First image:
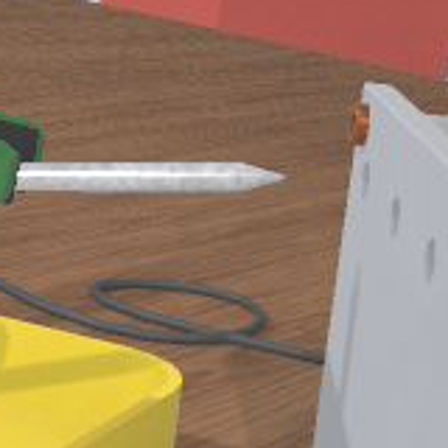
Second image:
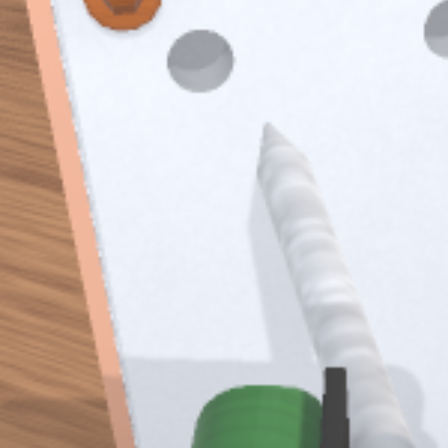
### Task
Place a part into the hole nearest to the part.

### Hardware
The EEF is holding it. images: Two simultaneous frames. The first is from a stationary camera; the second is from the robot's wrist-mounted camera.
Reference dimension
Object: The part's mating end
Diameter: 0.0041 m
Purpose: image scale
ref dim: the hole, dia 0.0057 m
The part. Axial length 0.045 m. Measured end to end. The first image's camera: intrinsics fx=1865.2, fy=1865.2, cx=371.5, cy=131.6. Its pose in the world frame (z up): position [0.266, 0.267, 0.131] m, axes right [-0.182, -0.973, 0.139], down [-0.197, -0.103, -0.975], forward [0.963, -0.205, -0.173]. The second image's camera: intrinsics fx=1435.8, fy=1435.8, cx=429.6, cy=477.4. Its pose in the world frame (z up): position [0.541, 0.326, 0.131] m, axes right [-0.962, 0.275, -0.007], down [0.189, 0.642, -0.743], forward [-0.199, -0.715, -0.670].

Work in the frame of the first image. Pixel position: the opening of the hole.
x=365, y=180
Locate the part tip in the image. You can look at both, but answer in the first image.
x=283, y=177
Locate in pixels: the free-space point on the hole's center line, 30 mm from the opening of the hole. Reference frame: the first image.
x=161, y=160
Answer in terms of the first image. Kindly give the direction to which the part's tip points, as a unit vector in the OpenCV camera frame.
[0.98, 0.01, 0.18]
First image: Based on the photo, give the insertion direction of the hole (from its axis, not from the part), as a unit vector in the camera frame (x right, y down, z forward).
[0.97, 0.10, 0.21]
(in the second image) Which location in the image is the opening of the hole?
x=200, y=61
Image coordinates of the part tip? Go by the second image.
x=267, y=126
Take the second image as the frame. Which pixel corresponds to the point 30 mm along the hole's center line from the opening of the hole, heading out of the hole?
x=269, y=248
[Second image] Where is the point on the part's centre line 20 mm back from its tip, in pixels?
x=323, y=284
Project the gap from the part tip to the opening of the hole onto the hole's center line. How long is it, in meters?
0.013 m
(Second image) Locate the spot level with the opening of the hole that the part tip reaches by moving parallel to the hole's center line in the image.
x=238, y=56
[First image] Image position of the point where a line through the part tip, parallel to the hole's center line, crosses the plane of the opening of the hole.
x=369, y=185
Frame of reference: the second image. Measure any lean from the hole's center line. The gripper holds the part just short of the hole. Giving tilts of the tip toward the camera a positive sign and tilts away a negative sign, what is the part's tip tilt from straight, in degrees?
+5°
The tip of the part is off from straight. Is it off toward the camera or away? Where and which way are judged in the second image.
toward
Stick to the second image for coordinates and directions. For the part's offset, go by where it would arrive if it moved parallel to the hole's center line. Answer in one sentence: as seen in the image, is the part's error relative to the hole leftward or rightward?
Its error is rightward.
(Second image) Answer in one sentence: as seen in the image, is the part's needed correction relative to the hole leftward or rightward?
Its needed correction is leftward.
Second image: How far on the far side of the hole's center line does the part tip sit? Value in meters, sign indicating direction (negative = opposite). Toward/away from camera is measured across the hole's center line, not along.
+0.001
